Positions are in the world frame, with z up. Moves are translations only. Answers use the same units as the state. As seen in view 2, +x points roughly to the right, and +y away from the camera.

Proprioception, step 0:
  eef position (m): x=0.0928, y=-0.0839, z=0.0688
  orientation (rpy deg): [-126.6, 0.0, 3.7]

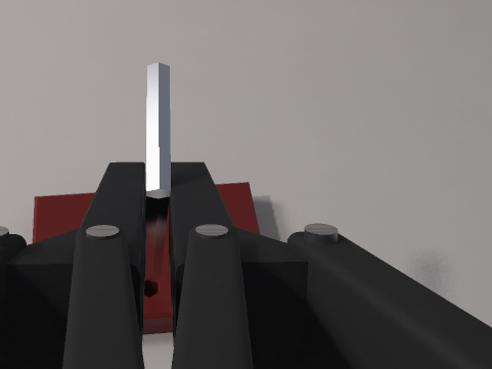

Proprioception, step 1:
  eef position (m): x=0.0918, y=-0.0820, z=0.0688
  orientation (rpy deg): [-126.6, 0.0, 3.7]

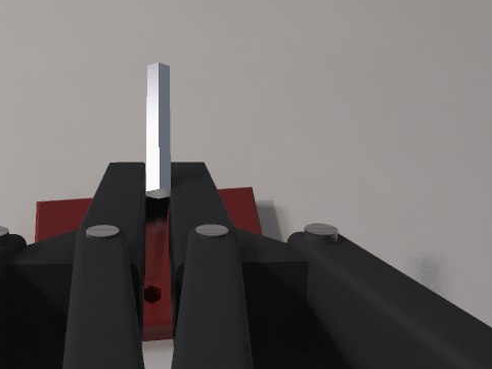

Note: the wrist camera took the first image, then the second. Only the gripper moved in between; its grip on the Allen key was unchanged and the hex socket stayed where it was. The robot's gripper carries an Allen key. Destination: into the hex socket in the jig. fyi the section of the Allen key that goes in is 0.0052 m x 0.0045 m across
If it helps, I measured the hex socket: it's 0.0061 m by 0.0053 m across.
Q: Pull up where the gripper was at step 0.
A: x=0.0928, y=-0.0839, z=0.0688

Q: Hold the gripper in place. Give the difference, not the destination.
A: x=0.0000, y=0.0000, z=0.0000

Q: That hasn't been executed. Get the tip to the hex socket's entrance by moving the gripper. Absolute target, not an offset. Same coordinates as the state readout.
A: x=0.0918, y=-0.0833, z=0.0594
